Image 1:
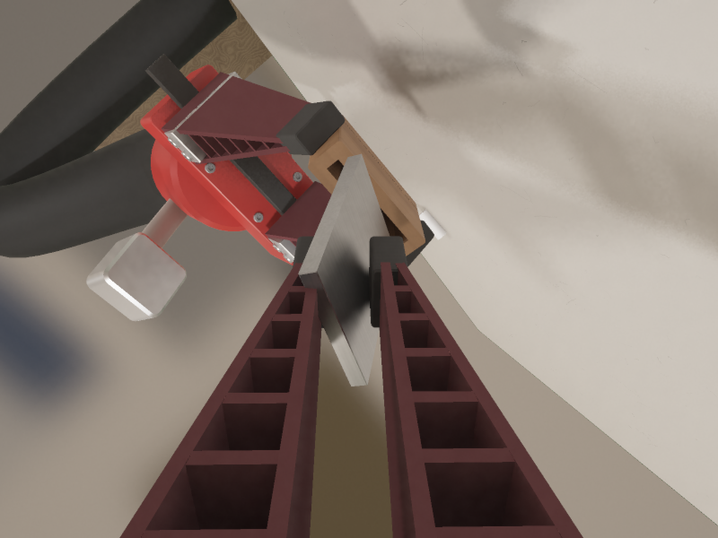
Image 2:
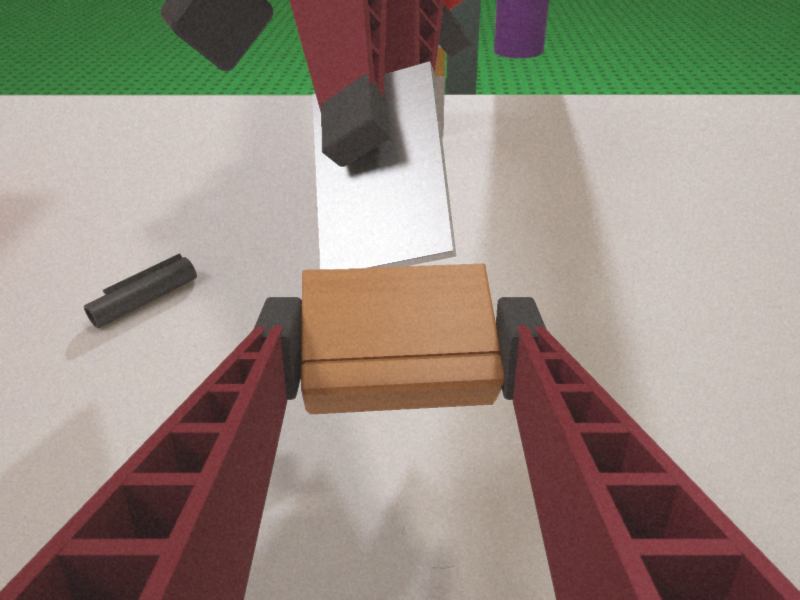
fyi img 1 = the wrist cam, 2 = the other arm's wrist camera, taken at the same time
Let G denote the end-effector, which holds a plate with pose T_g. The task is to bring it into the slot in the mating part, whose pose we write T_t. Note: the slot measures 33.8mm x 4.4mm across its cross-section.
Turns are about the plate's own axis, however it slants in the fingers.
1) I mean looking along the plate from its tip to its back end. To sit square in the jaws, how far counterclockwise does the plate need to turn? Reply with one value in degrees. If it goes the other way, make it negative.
18.6
